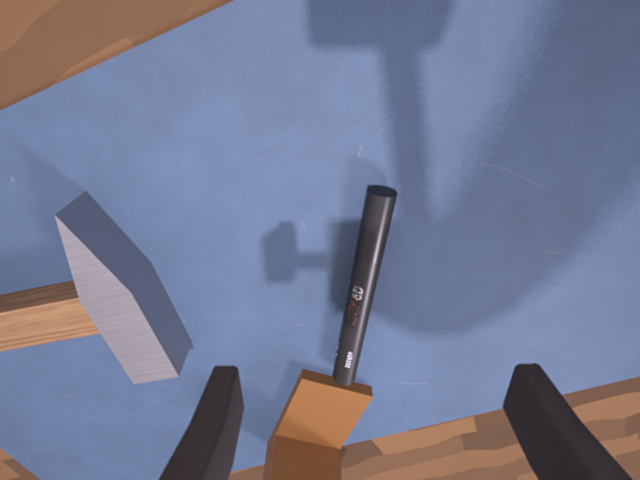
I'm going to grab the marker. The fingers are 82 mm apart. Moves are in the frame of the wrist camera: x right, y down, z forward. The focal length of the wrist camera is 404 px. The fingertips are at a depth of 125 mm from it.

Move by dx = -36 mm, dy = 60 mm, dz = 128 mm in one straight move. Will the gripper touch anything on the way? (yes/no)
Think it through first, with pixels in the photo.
Path of the gripper's tip: [374, 388] to [289, 408]
Height above the table: 120 mm to 39 mm
Nothing is in the way.
Answer: no
